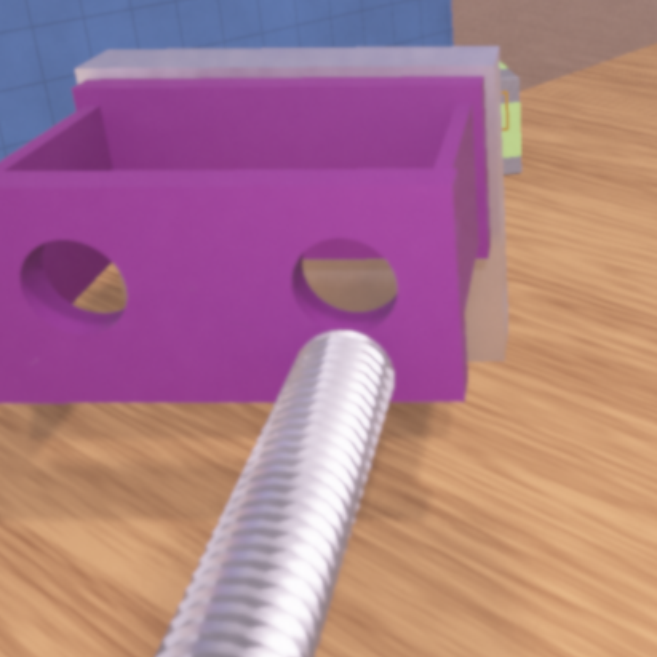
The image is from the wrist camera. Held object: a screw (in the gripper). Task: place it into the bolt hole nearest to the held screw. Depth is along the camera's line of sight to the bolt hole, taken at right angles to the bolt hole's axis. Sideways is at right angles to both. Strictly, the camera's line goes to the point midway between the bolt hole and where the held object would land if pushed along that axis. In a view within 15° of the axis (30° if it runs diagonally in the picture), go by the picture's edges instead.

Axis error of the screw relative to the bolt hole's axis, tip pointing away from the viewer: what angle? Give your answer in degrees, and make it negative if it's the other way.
0
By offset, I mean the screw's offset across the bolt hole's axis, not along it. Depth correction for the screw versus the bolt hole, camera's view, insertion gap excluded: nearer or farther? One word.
nearer
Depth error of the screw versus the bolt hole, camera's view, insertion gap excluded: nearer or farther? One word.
farther
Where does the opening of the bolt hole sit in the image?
(344, 286)
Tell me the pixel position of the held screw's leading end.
(345, 372)
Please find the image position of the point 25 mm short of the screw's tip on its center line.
(310, 466)
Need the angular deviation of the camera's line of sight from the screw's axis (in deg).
33 deg
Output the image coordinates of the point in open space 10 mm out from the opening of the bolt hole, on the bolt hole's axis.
(330, 317)
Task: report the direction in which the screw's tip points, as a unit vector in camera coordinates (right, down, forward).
[0.01, -0.43, 0.90]
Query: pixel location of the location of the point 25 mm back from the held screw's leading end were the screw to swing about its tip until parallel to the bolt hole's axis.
(310, 466)
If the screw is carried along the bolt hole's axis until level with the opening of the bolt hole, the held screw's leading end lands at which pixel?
(347, 366)
